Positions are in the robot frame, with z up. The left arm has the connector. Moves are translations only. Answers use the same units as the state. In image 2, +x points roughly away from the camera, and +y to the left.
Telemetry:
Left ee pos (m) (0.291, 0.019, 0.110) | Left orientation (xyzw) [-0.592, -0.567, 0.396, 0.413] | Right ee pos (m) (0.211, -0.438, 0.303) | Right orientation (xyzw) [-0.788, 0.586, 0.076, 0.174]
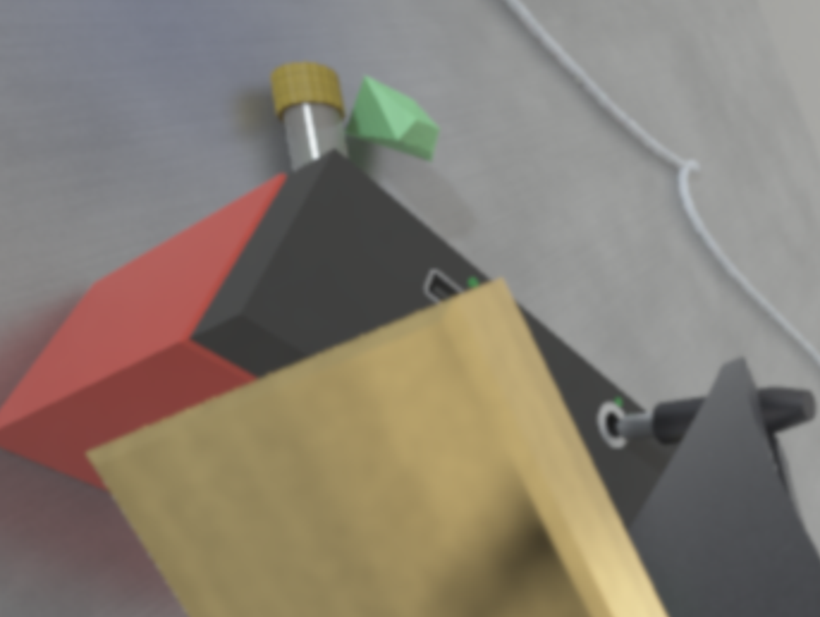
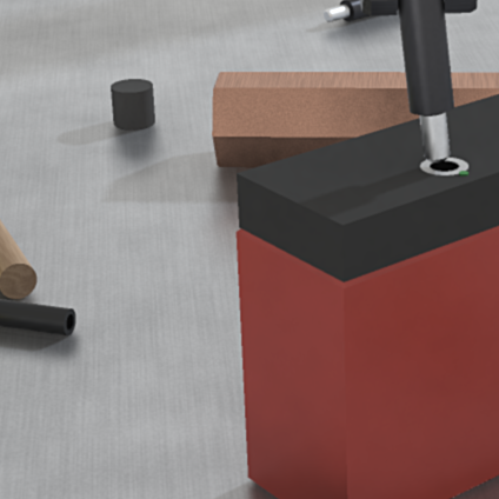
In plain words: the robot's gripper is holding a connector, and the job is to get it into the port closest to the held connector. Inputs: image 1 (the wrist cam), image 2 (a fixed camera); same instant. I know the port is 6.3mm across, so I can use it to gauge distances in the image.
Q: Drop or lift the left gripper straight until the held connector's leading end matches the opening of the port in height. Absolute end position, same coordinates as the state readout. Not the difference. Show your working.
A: Now at (0.291, 0.019, 0.110)
Move by (0.000, 0.000, -0.002)
x: 0.291 + 0.000 = 0.291
y: 0.019 + 0.000 = 0.019
z: 0.110 - 0.002 = 0.108
Answer: (0.291, 0.019, 0.108)
